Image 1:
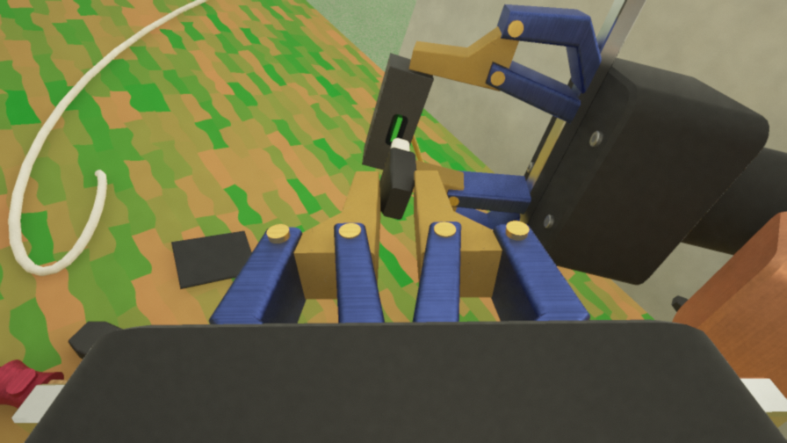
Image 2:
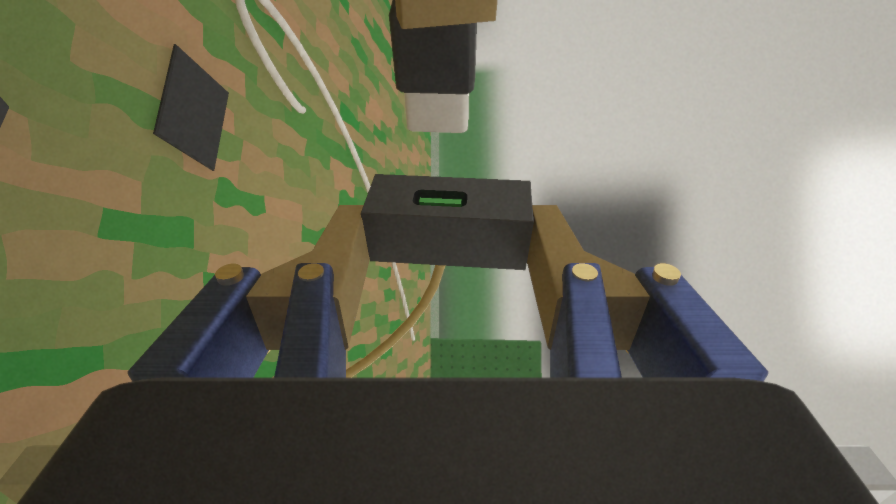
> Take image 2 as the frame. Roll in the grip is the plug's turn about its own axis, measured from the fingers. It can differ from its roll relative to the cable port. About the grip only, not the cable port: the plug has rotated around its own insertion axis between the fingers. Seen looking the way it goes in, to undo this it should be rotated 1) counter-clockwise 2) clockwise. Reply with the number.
1
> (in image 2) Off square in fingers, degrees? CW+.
+18°
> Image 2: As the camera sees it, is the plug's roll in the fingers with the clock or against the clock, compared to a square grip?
with the clock
